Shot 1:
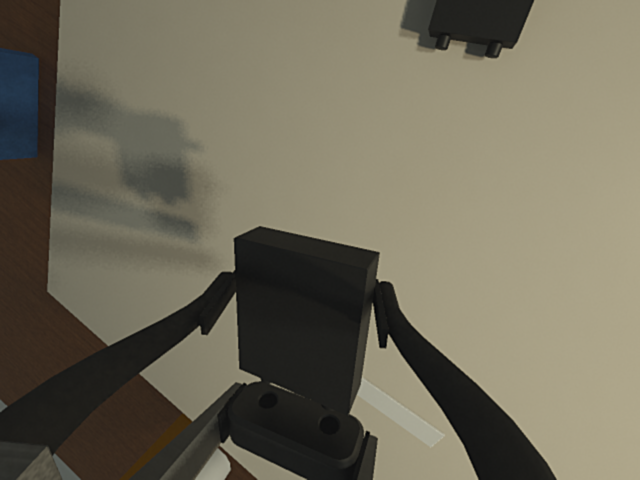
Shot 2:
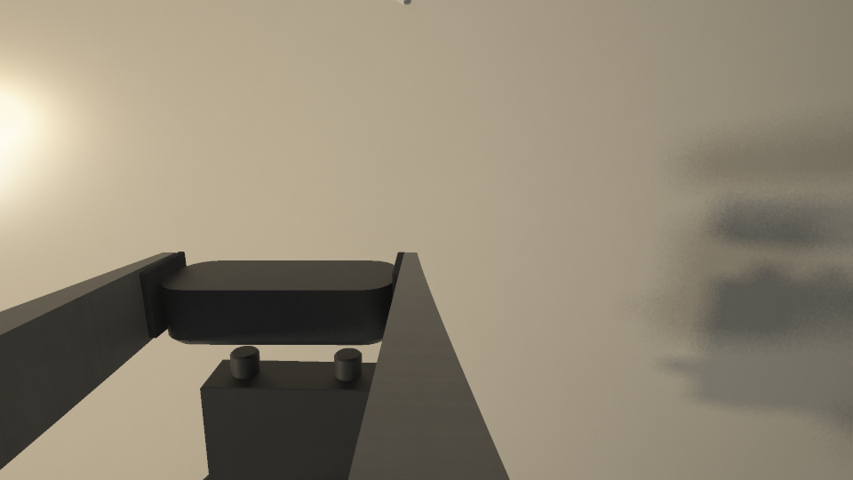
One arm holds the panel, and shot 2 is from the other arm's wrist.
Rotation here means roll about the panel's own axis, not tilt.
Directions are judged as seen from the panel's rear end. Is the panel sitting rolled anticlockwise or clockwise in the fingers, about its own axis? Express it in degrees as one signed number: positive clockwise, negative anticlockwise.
19.3
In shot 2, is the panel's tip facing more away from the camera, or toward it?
toward
